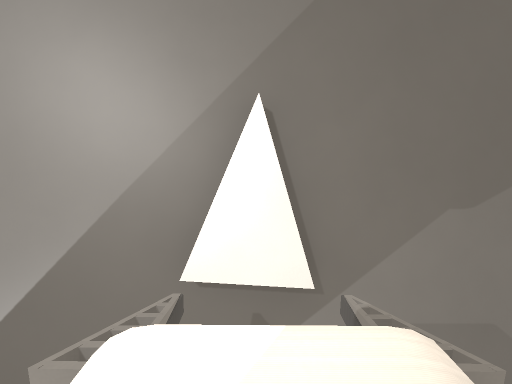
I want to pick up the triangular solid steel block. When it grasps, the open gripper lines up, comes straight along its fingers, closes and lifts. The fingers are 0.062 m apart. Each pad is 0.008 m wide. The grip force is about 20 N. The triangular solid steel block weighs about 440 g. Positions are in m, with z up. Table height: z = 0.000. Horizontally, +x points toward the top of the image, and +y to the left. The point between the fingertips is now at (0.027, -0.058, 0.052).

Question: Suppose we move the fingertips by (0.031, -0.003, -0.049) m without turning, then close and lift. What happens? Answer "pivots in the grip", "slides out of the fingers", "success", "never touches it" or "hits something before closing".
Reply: hits something before closing

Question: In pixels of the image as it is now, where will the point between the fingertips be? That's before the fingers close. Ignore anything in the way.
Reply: (264, 221)
